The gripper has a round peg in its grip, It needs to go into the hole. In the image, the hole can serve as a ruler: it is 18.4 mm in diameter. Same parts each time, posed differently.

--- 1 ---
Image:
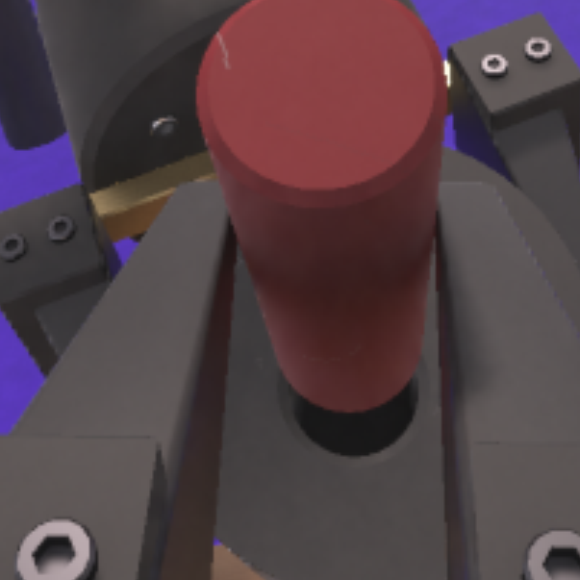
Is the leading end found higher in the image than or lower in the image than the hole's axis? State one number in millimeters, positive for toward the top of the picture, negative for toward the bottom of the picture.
0.0
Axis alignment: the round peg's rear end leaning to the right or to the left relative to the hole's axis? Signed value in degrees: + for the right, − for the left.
0.0
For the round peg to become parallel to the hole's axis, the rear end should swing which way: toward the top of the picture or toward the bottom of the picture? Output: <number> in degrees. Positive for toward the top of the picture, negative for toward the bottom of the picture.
0.0

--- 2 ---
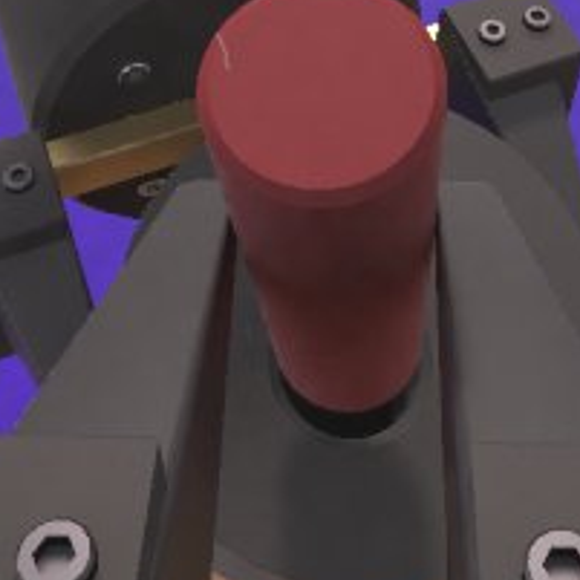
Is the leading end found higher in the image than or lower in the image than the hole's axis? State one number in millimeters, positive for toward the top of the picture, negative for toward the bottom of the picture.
0.5
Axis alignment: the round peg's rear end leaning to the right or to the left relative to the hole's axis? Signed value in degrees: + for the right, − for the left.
-8.6
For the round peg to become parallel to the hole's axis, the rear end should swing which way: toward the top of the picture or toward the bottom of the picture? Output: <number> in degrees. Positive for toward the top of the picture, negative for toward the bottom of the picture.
0.0

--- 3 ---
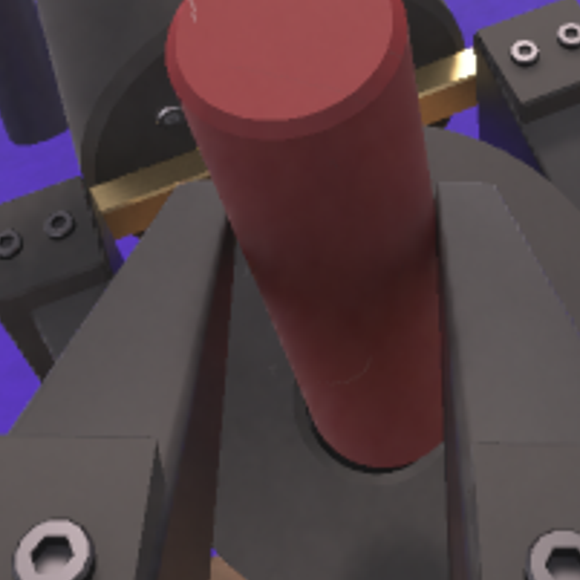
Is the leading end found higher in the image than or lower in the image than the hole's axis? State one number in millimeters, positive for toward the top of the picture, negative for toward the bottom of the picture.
-2.6
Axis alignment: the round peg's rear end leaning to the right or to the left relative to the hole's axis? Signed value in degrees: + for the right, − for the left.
-5.6
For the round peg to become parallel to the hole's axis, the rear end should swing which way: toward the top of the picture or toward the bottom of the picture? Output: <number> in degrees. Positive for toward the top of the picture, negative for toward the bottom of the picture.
-9.1

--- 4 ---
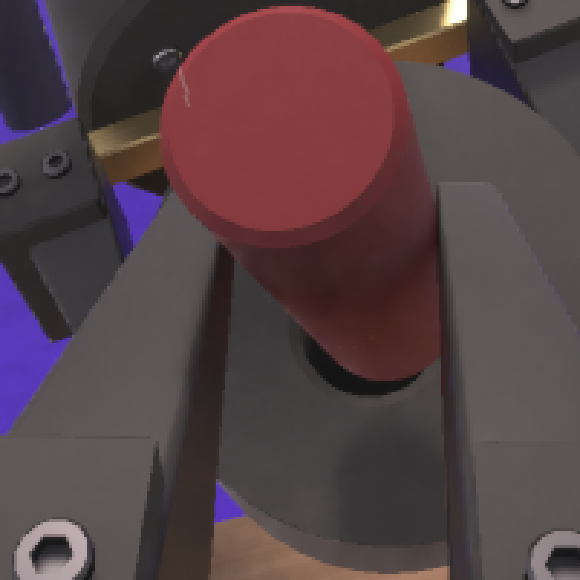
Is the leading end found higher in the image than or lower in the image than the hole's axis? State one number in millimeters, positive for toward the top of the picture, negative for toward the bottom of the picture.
-1.2
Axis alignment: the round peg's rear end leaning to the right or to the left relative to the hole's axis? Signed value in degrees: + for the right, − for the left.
-6.1
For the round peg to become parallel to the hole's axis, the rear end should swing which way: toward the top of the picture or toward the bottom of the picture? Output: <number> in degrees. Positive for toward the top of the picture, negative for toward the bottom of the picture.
4.9

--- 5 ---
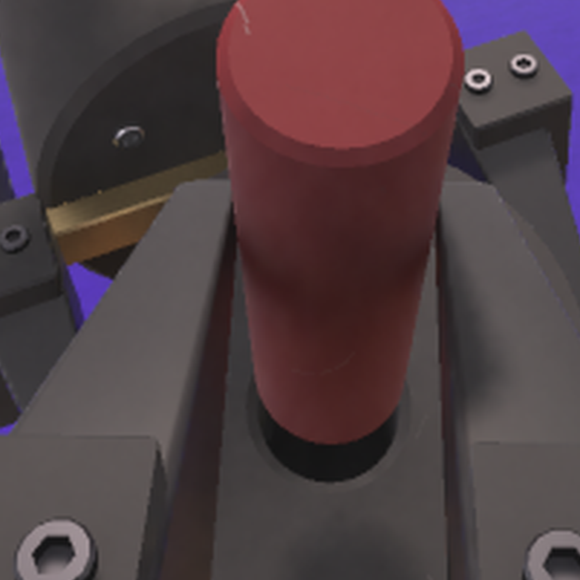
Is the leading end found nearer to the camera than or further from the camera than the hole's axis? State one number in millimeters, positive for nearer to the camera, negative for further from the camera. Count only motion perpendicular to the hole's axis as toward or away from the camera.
0.0
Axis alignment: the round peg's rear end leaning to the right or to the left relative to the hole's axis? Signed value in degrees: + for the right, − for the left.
0.0
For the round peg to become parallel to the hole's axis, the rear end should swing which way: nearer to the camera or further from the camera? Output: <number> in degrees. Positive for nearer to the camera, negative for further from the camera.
0.0

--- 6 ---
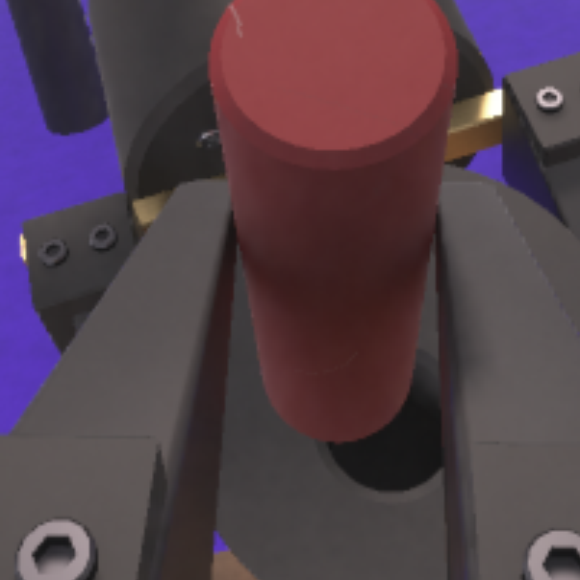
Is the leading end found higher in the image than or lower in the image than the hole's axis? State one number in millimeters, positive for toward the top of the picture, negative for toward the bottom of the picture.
0.9
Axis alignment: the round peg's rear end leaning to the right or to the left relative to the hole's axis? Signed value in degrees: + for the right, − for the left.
1.8
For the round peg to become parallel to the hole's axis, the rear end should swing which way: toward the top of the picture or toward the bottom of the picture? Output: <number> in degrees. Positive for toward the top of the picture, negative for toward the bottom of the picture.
-4.9

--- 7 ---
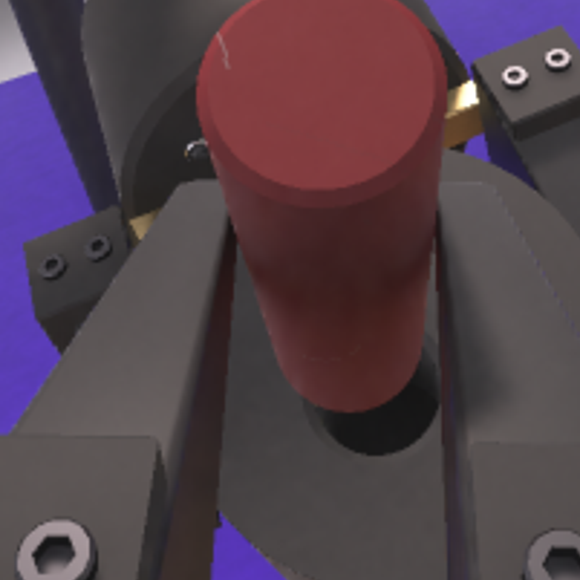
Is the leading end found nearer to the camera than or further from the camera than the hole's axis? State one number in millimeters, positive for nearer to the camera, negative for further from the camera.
2.6
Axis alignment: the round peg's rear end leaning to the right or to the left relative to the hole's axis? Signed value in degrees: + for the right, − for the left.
3.7
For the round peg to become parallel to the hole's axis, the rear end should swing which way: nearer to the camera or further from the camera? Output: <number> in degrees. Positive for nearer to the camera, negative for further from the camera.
-5.7

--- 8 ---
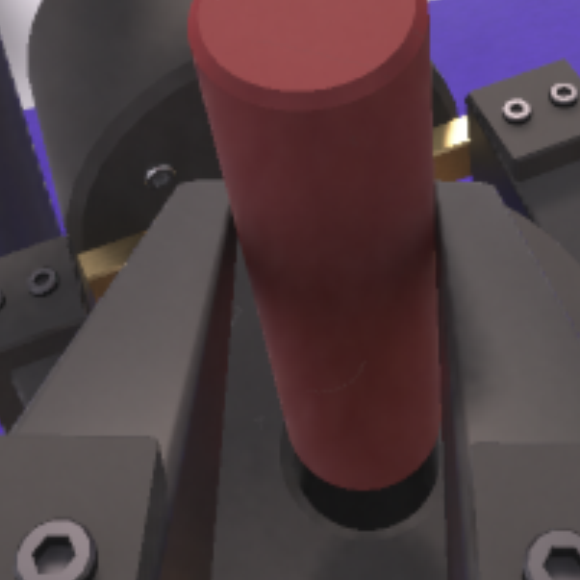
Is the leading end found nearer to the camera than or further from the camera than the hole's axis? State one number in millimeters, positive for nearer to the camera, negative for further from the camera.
-0.1
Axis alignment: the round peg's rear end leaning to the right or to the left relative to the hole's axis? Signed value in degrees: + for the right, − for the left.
-1.9
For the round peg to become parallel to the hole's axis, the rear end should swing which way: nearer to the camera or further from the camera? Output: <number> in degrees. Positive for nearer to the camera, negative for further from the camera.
5.0
